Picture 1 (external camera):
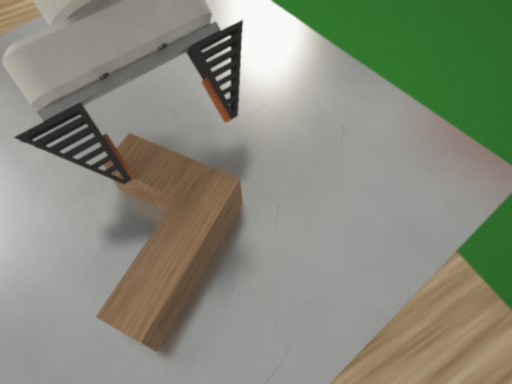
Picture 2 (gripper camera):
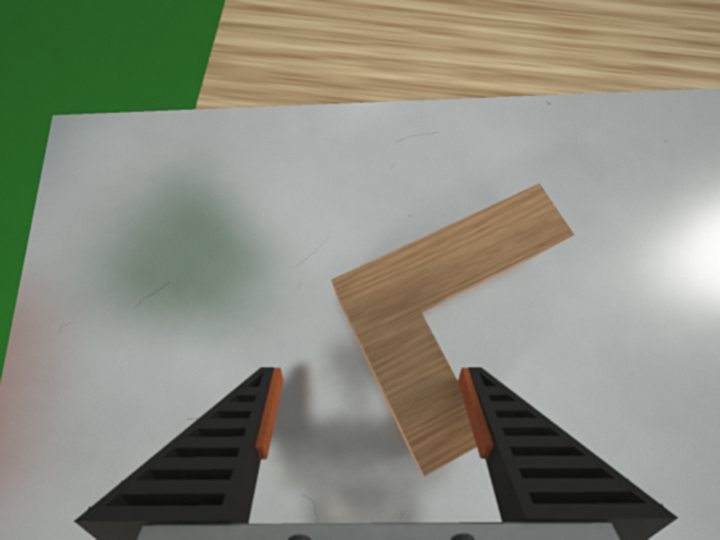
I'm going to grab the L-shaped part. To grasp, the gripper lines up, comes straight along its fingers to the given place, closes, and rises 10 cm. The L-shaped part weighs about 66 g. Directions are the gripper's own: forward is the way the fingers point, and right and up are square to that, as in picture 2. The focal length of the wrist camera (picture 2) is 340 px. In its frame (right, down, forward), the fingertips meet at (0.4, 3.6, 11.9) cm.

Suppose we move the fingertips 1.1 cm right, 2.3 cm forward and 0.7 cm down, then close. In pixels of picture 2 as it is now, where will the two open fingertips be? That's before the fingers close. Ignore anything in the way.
(320, 339) and (468, 339)

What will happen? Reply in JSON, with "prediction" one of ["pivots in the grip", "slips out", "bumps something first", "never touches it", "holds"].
{"prediction": "holds"}
